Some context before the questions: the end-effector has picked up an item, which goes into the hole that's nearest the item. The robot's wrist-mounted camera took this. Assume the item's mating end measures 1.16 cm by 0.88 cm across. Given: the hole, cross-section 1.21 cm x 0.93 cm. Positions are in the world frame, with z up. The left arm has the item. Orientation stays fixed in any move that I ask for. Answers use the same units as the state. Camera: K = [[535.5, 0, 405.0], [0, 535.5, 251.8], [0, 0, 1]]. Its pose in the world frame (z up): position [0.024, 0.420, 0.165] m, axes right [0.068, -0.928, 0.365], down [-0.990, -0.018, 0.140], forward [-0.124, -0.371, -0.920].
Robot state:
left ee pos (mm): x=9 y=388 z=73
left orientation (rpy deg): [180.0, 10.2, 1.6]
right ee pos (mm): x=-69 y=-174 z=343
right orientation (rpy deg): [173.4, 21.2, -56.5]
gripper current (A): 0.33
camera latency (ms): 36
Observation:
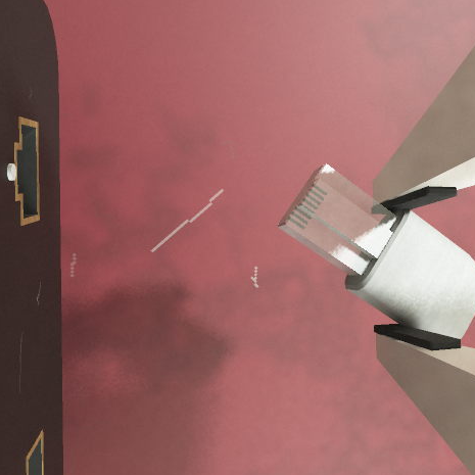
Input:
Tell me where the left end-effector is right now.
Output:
x=9 y=388 z=73
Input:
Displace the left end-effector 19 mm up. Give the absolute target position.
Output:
x=9 y=388 z=92
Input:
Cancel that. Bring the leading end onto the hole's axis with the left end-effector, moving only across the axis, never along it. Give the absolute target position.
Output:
x=10 y=388 z=73
